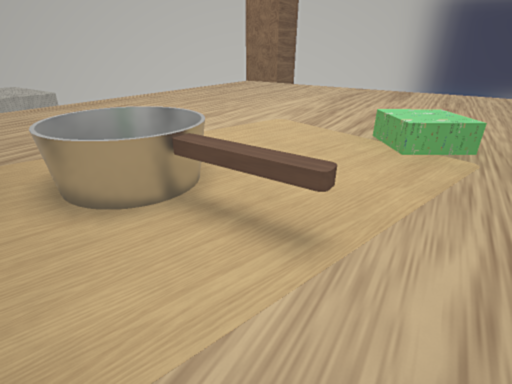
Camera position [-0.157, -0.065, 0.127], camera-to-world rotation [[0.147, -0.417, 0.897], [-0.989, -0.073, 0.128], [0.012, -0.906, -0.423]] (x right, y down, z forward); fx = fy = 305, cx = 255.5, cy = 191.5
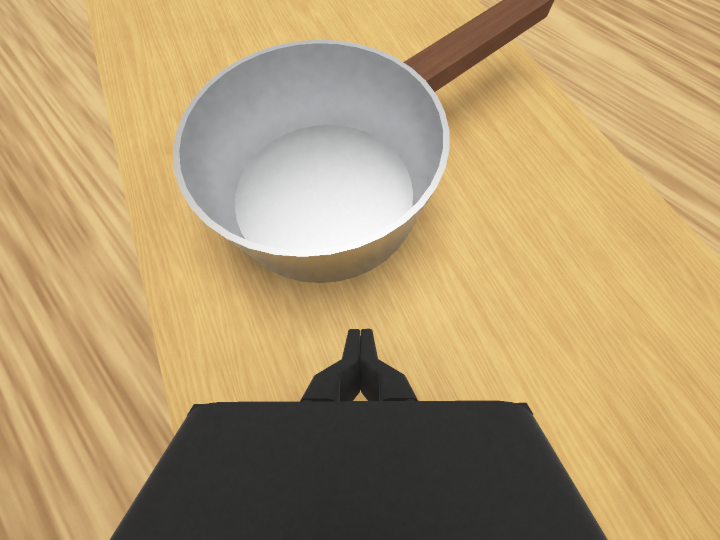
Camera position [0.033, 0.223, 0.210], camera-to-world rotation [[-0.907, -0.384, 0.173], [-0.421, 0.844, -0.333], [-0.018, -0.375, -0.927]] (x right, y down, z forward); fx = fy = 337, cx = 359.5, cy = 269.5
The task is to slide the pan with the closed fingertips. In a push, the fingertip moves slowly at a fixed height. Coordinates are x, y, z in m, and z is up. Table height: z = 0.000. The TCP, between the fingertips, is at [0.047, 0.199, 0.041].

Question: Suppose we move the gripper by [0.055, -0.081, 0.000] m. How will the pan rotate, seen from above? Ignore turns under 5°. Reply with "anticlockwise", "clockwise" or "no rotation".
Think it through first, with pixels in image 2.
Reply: The push goes from [360, 345] to [334, 184].
In image 2, it goes mostly up.
The center of mass is at [330, 169]. Projected to the push's height, it's at [327, 150].
The push's line passes through the center of mass.
Pushing up, through the center of mass, slides it with almost no turn.
Answer: no rotation

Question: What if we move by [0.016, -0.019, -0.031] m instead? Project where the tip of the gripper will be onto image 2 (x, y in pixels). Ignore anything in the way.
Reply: [350, 313]

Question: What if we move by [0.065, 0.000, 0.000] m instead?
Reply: [248, 293]

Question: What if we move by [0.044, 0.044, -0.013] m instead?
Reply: [245, 392]

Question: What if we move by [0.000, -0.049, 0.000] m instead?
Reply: [398, 262]
